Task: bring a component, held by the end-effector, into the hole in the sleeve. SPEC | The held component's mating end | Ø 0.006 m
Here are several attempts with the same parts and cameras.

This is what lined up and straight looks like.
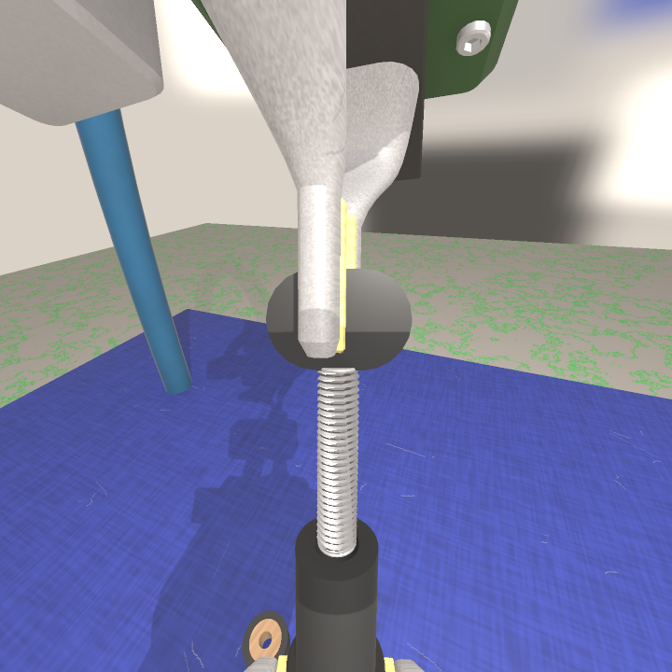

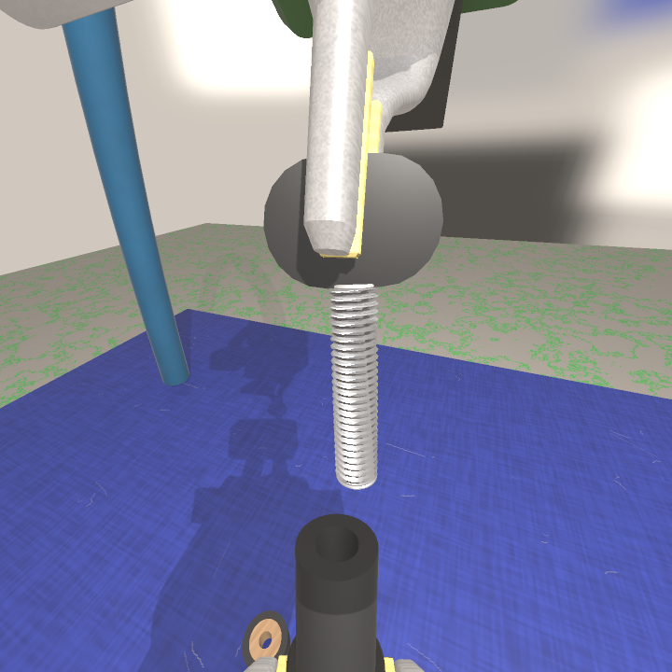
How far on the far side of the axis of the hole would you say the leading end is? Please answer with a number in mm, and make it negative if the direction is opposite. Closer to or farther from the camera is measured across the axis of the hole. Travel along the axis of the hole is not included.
-1
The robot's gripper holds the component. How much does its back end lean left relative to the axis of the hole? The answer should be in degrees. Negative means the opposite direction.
2
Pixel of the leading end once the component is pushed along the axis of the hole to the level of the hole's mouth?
(355, 548)

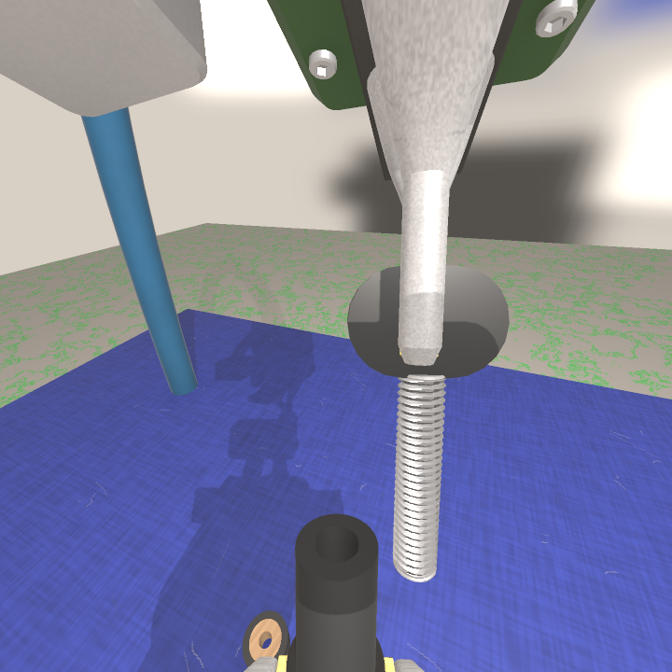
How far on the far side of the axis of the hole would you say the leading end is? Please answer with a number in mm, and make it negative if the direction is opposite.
-2
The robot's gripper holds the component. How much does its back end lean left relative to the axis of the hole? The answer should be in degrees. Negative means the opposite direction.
0
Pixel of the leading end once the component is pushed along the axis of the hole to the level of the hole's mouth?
(414, 564)

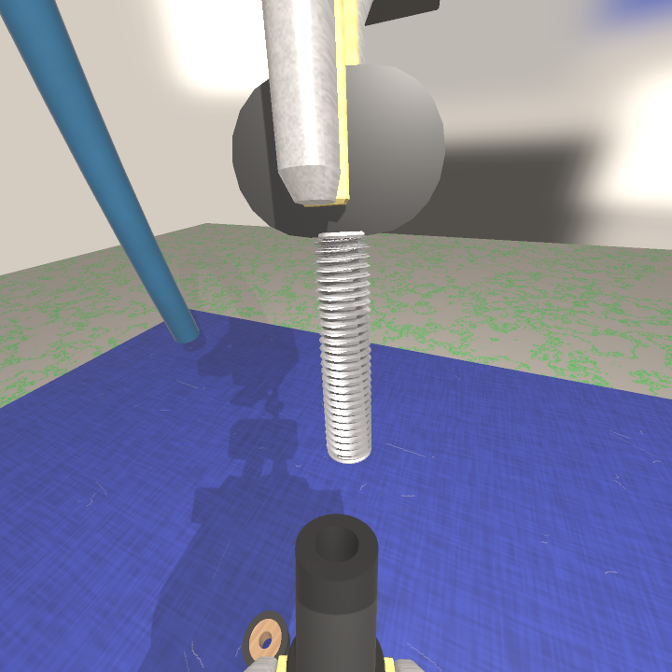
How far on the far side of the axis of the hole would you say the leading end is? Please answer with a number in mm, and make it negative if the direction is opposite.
-3
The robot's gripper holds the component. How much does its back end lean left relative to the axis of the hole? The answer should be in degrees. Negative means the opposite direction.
3
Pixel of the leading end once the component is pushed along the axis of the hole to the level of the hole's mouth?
(347, 563)
